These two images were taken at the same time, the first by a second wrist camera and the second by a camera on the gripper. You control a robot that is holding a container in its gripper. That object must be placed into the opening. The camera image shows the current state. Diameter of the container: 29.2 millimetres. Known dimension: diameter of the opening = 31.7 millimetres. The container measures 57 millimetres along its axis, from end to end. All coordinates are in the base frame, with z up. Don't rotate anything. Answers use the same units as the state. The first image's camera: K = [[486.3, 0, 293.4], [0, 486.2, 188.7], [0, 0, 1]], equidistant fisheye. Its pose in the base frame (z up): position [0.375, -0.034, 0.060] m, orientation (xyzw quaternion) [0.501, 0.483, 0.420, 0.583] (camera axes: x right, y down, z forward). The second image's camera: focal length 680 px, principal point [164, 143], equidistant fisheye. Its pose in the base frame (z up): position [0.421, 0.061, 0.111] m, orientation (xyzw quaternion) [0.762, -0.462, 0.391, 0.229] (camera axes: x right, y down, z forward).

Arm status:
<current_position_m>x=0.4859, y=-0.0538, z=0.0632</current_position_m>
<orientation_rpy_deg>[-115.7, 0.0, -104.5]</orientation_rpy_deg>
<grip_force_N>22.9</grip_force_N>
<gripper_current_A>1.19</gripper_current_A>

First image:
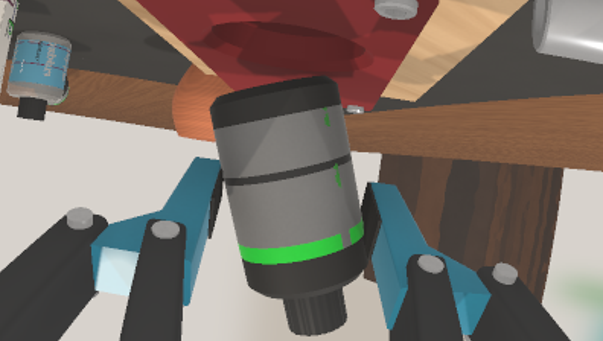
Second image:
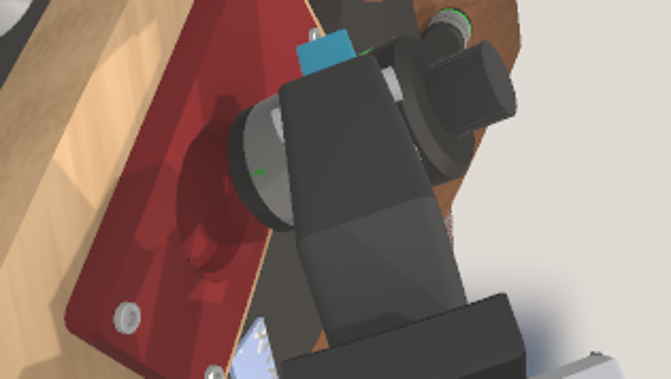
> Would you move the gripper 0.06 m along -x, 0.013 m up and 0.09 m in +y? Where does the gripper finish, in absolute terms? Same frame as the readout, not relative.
x=0.4259, y=0.0362, z=0.0762
